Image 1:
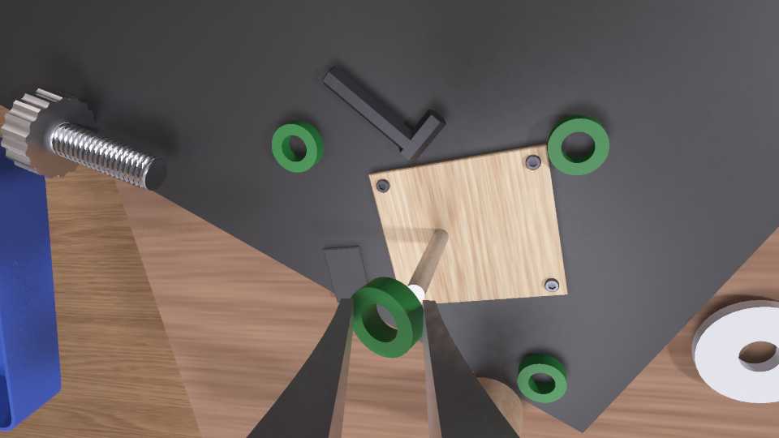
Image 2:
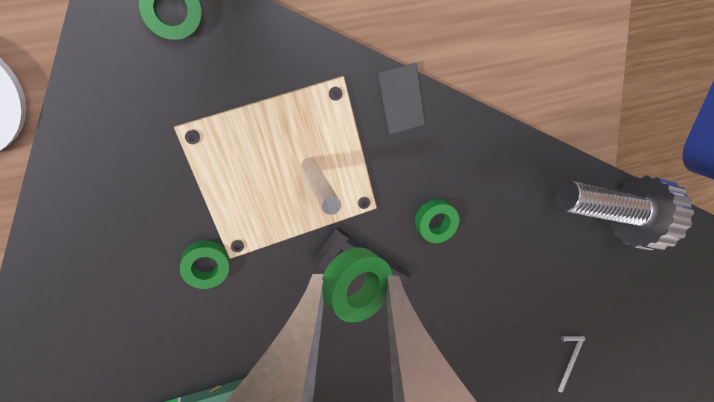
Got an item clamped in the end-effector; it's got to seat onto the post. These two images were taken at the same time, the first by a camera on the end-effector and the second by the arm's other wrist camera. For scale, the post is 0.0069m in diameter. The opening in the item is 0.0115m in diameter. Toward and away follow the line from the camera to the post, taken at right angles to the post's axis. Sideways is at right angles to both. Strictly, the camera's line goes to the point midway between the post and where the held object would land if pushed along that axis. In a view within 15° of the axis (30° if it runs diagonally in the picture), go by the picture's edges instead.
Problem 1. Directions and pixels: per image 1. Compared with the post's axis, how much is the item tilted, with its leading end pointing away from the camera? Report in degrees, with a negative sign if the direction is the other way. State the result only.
-7

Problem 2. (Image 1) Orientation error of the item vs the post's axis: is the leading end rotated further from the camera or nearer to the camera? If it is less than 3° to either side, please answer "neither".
Nearer

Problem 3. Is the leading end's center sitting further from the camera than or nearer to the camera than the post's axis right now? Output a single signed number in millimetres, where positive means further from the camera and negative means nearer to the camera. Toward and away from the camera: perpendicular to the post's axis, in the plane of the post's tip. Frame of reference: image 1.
-11.3

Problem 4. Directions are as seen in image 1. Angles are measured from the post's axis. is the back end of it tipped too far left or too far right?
left
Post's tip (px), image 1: (414, 293)
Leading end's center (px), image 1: (393, 310)
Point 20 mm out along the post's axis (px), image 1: (399, 326)
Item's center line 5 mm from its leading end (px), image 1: (383, 319)
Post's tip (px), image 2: (331, 205)
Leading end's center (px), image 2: (350, 279)
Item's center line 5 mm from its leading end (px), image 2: (359, 286)
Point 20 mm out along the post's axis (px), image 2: (345, 229)
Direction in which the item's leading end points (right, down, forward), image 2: [-0.54, -0.31, 0.78]
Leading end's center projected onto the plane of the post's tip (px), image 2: (330, 236)
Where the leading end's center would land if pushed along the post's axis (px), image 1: (417, 262)
